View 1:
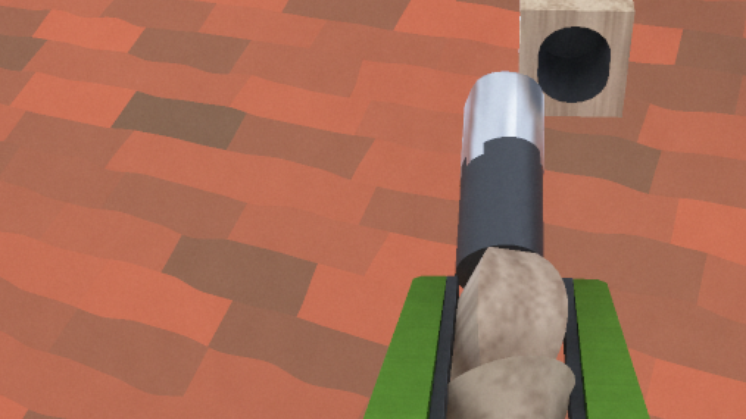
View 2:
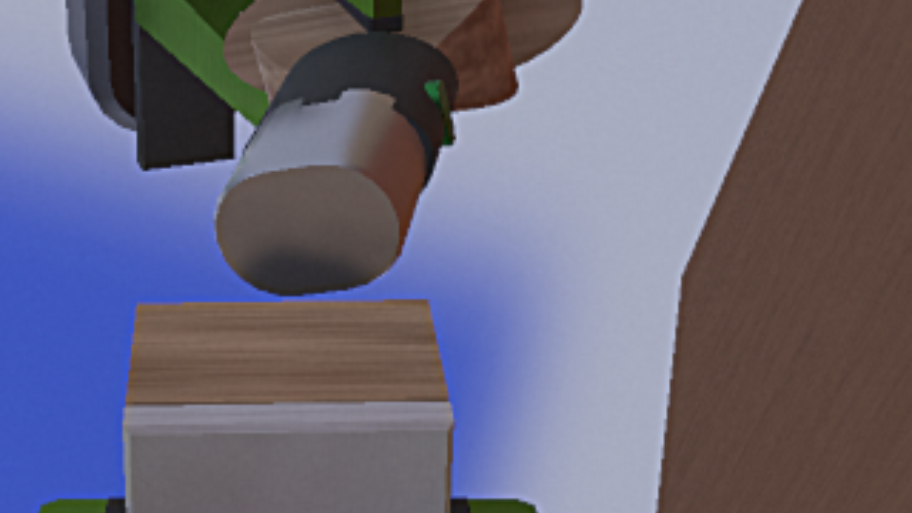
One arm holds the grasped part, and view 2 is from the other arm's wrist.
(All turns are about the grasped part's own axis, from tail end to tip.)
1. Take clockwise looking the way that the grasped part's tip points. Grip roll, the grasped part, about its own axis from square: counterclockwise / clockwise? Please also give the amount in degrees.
clockwise, 15°

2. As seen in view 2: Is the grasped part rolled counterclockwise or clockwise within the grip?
counterclockwise

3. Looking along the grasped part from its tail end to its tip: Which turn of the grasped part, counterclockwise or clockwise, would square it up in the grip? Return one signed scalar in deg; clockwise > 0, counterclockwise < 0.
-15
